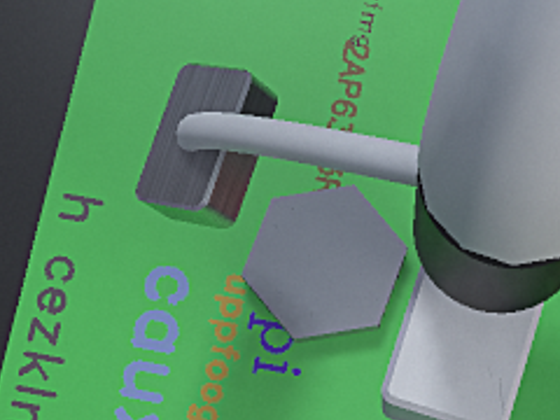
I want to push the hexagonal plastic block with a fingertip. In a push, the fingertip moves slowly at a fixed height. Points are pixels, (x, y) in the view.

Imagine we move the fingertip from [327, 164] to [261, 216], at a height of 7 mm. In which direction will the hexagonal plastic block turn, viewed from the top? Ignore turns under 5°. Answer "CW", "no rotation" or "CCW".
CCW
